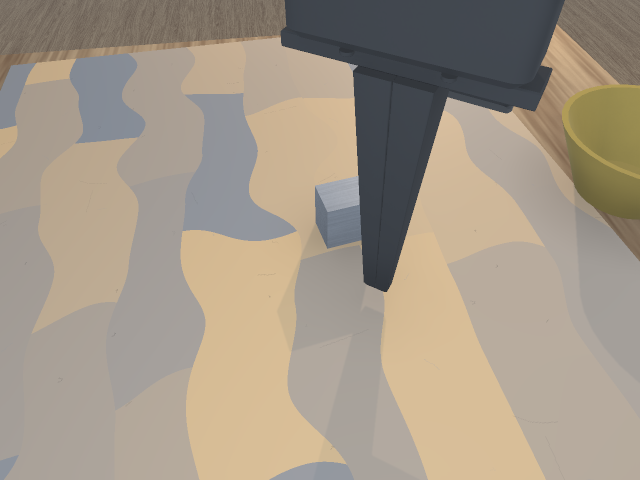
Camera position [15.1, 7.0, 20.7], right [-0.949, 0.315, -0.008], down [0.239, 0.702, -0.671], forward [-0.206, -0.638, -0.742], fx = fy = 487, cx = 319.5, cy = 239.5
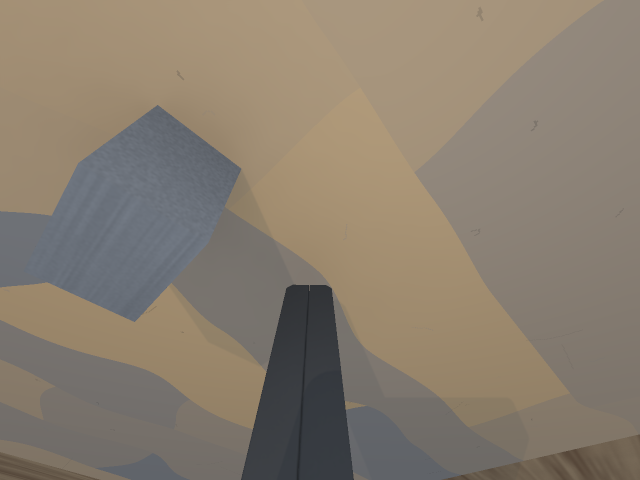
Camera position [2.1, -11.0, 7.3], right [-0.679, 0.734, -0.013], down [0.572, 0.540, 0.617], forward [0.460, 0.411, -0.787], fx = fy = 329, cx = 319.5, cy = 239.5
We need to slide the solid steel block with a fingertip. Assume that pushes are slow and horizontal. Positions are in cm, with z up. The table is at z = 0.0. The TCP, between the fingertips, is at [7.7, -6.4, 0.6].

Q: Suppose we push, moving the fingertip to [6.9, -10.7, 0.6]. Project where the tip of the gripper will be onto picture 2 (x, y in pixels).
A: [190, 185]

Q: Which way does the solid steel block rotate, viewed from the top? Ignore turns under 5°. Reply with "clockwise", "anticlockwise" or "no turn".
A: anticlockwise
